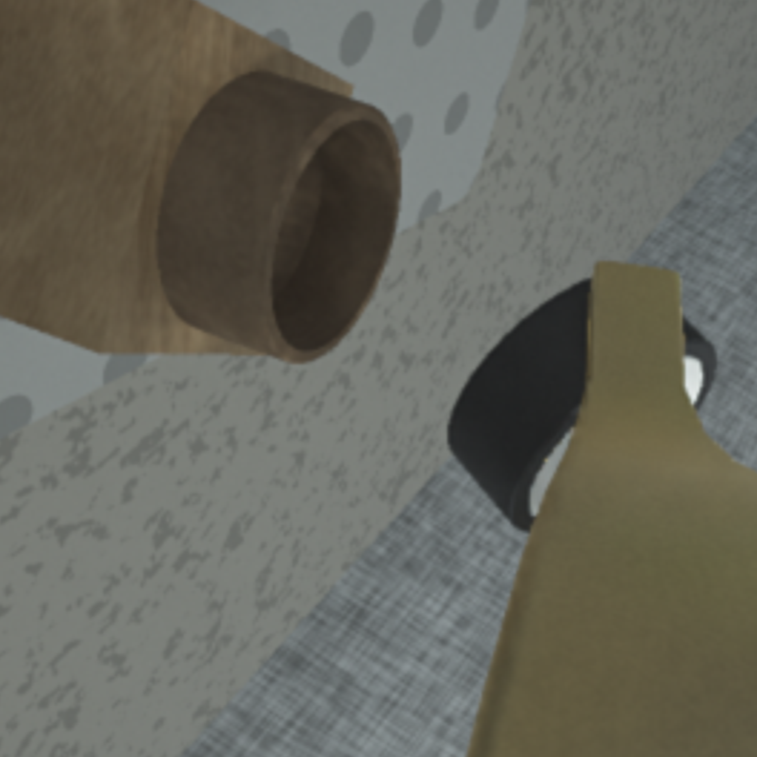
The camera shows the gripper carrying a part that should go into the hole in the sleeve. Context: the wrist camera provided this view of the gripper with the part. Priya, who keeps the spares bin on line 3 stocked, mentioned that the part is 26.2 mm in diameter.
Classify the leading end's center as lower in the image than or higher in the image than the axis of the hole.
lower

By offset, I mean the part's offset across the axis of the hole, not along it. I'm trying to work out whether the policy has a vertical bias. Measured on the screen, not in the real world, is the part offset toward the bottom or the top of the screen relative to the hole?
Bottom

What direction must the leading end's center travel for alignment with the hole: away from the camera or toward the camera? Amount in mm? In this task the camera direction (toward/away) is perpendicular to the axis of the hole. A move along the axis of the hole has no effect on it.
away, 10 mm

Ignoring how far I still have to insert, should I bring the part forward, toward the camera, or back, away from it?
I should bring it back.

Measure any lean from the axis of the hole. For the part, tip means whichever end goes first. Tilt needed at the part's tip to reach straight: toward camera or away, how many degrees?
Toward, 14.2°

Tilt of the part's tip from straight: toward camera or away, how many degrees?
Away, 14.2°

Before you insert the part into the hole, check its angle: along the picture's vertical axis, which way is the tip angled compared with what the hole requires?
Up

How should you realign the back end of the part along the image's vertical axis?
Tilt it up
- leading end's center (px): (554, 371)
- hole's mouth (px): (338, 238)
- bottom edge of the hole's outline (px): (301, 351)
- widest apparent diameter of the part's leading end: 262 px
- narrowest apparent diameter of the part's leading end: 109 px
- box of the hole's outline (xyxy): [271, 119, 396, 350]
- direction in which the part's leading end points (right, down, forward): [-0.64, -0.70, 0.32]
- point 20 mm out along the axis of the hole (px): (500, 294)
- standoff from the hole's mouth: 31 mm
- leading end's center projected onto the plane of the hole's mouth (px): (280, 274)
